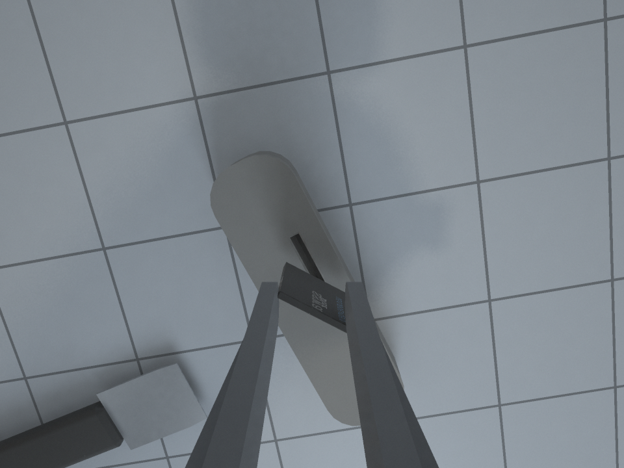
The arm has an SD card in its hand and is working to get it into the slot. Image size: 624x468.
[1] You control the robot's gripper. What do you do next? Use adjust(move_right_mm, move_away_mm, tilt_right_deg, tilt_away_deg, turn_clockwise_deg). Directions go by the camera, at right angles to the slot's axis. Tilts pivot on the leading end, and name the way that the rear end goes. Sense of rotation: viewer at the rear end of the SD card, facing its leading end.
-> adjust(-1.6, -3.6, 0, 4, 34)
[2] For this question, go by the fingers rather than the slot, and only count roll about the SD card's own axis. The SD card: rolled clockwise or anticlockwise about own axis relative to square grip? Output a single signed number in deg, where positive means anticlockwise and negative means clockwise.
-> -28
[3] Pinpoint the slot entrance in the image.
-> x=311, y=267
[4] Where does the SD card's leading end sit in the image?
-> x=316, y=280
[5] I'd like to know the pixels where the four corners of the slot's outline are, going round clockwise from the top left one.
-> x=289, y=238, x=298, y=233, x=332, y=296, x=324, y=300
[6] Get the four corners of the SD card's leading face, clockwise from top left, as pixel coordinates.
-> x=286, y=261, x=349, y=294, x=346, y=299, x=283, y=267
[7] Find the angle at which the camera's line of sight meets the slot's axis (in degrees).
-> 19°
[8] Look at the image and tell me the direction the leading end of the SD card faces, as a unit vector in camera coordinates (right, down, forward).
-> [0.00, -0.19, 0.98]
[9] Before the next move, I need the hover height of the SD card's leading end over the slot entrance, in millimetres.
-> 3.1 mm
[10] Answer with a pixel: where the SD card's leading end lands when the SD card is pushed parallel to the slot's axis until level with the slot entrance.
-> x=316, y=277
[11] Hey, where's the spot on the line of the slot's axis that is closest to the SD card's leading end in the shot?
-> x=311, y=270
